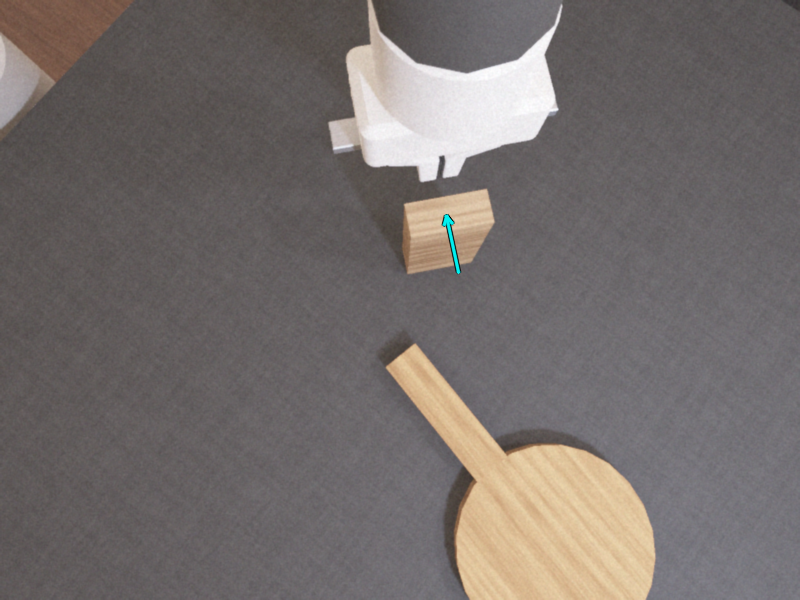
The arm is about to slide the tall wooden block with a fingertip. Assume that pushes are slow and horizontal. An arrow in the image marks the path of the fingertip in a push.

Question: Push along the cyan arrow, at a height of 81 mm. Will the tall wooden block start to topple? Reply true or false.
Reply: true
